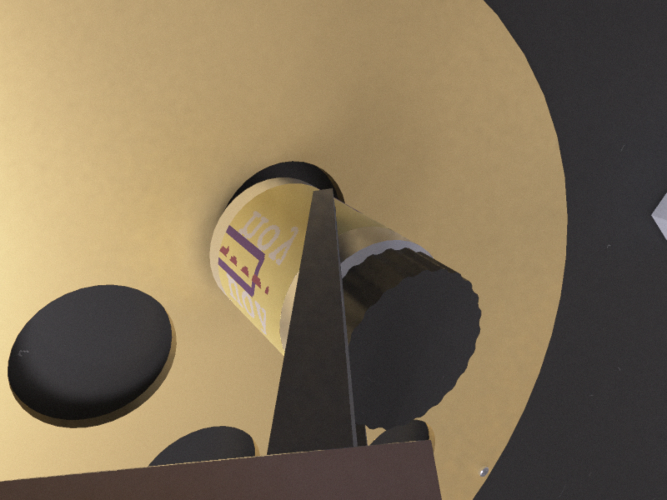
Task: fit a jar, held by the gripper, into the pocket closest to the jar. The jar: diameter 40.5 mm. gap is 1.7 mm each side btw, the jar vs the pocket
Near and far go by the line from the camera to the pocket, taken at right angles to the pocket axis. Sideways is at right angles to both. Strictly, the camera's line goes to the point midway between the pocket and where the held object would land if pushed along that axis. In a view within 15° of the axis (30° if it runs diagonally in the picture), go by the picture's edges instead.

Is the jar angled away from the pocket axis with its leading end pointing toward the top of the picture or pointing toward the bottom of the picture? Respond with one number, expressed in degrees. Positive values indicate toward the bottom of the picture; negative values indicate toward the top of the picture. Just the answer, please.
0
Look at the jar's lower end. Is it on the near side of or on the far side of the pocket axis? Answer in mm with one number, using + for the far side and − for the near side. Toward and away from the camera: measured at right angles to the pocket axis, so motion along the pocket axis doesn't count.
-3
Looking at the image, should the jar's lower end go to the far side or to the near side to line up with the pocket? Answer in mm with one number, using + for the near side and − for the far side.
-3
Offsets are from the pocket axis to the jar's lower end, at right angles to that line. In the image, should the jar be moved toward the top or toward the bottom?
Top
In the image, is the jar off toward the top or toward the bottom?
Bottom
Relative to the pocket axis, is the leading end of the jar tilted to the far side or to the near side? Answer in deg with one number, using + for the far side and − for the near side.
0
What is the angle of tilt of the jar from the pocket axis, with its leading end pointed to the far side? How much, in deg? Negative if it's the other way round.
0
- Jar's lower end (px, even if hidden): [272, 242]
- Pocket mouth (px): [285, 232]
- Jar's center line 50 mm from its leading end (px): [370, 318]
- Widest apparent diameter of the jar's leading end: 124 px
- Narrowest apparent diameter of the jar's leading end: 101 px
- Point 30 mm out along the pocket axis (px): [339, 271]
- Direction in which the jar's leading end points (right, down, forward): [-0.53, -0.36, 0.77]
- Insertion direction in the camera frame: [-0.53, -0.36, 0.77]
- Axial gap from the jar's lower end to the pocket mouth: 2 mm
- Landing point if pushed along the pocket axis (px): [268, 239]
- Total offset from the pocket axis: 6 mm
